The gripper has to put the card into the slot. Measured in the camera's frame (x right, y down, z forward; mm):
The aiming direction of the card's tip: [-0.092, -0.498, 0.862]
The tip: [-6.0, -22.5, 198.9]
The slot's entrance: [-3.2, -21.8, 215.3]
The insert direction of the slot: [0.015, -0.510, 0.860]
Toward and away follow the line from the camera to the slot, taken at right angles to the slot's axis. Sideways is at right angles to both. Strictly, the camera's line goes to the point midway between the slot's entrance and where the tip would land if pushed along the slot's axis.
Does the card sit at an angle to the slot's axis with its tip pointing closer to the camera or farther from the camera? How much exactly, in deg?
1 degree farther
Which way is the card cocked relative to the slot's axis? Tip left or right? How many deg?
6 degrees left
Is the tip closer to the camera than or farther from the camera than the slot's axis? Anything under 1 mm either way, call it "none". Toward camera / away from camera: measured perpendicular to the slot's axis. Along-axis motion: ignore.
closer
